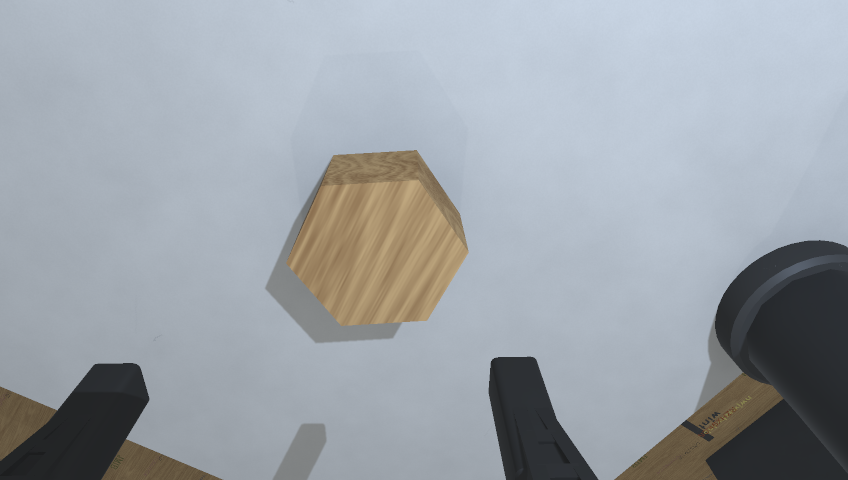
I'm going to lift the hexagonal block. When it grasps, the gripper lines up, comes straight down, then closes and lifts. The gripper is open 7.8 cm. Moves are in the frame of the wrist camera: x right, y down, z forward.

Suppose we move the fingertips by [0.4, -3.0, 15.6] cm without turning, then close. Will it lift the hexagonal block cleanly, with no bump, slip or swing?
No
